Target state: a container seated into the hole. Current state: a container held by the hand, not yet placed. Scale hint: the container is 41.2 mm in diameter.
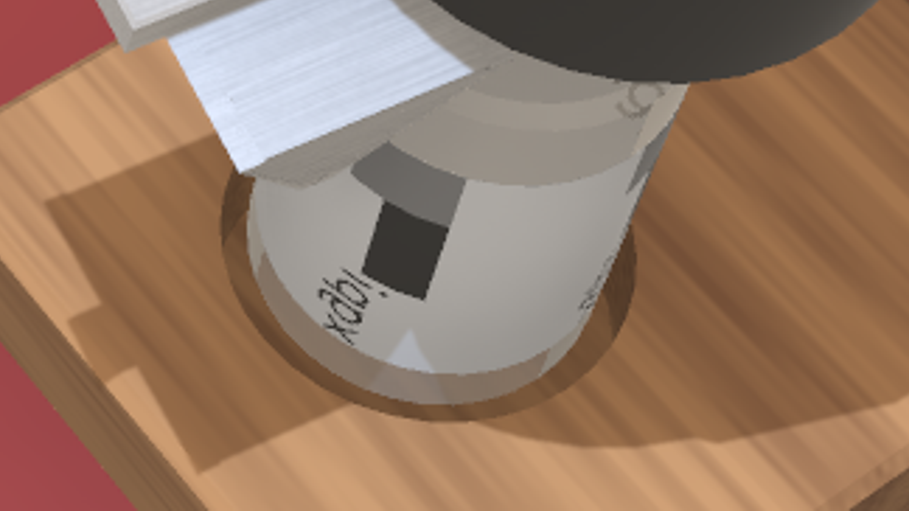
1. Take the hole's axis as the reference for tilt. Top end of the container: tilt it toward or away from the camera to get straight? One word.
away
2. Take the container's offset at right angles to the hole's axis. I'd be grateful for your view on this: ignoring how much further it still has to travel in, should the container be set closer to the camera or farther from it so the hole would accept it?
farther
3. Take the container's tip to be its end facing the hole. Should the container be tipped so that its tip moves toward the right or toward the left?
Its tip should move toward the right.
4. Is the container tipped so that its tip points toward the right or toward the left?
Its tip points toward the left.
